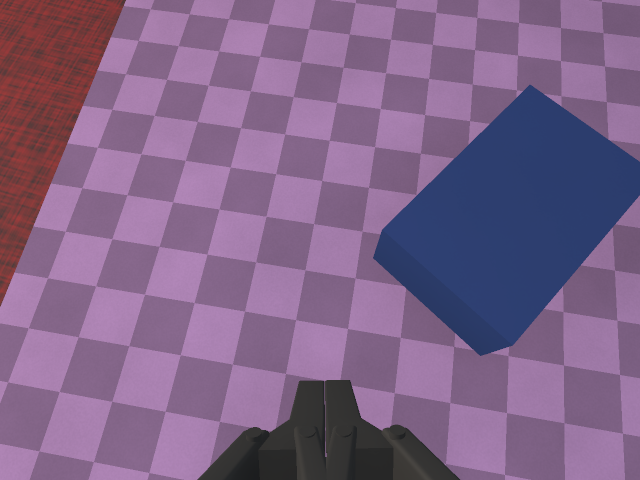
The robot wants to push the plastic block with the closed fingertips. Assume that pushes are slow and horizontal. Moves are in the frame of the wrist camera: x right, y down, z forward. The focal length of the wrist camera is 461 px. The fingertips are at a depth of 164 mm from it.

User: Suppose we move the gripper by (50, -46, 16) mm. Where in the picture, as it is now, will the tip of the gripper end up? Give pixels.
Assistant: (452, 274)

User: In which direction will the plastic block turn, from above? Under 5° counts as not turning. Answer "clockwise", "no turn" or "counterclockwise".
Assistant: no turn
